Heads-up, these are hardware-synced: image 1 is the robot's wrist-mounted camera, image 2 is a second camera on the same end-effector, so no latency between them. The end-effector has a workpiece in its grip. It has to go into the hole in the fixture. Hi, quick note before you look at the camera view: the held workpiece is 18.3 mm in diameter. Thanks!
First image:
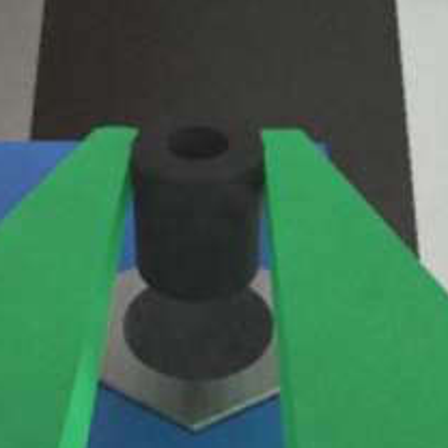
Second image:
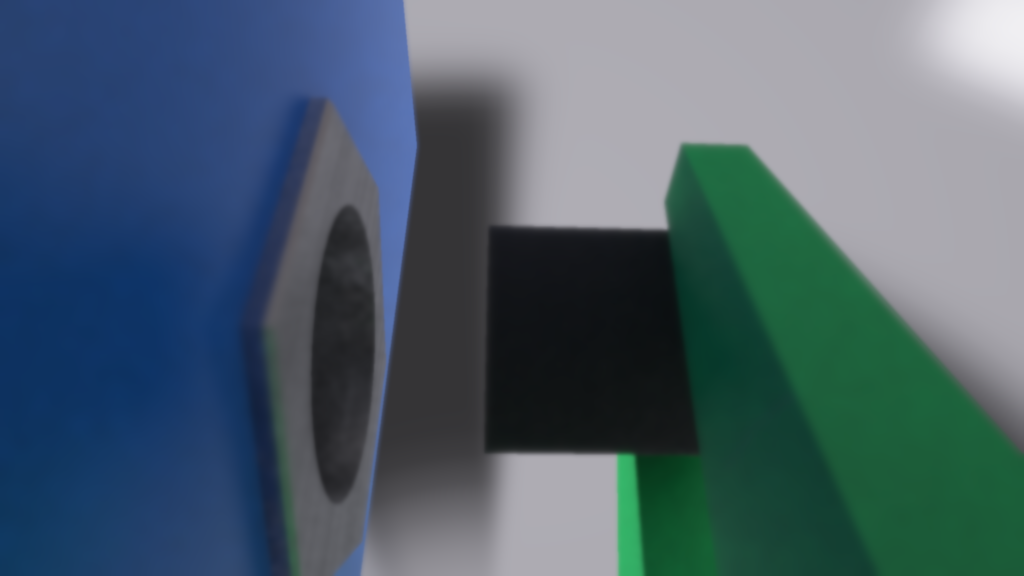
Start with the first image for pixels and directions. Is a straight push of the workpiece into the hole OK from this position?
Yes. It's lined up and straight, so guide it straight in.
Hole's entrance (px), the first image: (198, 321)
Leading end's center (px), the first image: (198, 259)
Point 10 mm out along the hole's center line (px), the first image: (197, 270)
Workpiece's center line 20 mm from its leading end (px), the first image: (197, 142)
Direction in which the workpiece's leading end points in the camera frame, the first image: [0.01, 0.89, 0.46]
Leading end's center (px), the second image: (486, 337)
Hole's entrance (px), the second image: (349, 351)
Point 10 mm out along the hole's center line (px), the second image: (476, 353)
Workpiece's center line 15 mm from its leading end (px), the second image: (669, 340)
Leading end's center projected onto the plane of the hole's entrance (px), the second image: (352, 335)
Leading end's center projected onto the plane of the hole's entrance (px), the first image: (198, 315)

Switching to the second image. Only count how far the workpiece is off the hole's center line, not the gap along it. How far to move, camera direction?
0.8 mm toward the camera.

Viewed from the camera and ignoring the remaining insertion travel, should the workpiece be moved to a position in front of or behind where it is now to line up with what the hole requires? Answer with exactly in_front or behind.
in_front
